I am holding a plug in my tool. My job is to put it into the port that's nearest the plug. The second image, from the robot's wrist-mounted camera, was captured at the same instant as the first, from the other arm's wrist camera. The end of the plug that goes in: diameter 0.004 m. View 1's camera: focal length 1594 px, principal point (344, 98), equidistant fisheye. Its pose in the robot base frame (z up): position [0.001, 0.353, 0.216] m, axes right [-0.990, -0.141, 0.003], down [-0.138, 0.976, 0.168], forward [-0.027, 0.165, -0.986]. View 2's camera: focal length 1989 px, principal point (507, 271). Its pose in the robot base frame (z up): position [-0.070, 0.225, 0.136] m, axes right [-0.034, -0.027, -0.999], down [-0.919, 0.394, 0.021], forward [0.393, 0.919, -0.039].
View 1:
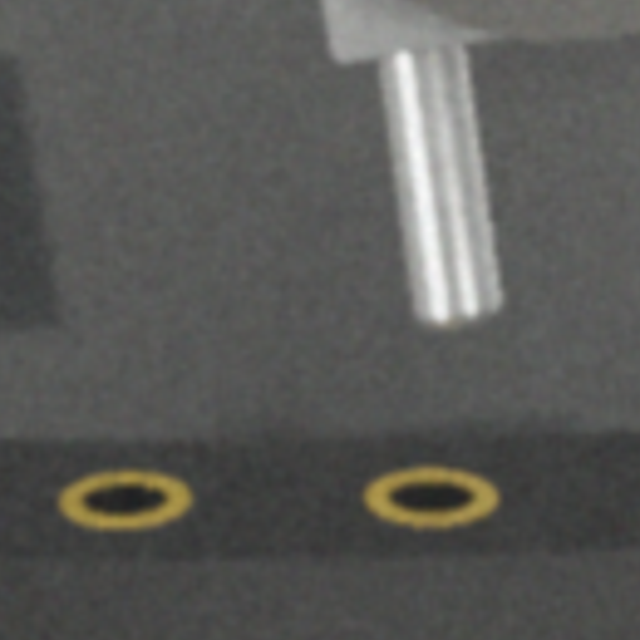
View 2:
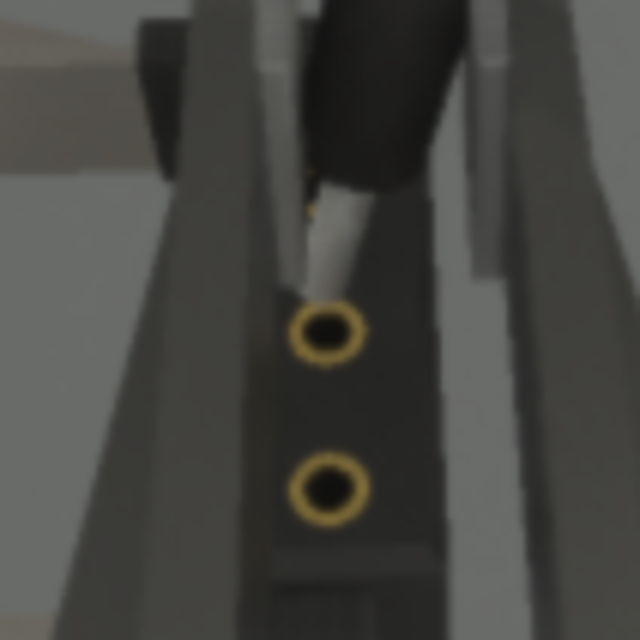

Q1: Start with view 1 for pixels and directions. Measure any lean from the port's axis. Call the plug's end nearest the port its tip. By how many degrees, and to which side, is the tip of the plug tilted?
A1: 9° to the right
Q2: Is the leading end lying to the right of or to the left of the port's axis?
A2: right
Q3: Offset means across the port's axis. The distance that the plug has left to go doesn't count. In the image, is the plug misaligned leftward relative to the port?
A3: No
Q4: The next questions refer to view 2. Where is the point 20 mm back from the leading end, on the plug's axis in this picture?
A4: (366, 123)
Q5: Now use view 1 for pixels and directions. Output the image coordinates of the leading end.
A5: (459, 323)
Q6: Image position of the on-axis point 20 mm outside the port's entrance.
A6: (434, 87)
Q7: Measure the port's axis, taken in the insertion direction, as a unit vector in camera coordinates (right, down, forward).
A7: [0.01, 0.99, 0.17]
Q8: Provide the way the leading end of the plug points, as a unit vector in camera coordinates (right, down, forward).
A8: [0.14, 0.99, -0.06]
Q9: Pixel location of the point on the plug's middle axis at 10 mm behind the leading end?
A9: (429, 111)
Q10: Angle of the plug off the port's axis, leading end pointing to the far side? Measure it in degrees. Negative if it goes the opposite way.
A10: -13
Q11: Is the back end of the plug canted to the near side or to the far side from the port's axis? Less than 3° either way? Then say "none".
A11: far side
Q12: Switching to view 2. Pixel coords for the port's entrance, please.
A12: (327, 332)
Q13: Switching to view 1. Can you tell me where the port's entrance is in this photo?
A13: (431, 496)
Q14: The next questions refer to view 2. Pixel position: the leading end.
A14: (320, 290)
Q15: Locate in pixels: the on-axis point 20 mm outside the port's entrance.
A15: (312, 202)
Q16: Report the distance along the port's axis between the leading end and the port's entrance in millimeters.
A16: 9 mm
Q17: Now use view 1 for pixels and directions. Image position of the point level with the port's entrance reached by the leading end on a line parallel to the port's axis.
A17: (457, 497)
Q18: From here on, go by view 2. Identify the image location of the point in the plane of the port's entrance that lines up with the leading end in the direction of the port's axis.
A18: (326, 344)
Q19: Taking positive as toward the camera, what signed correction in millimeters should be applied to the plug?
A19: -1 mm
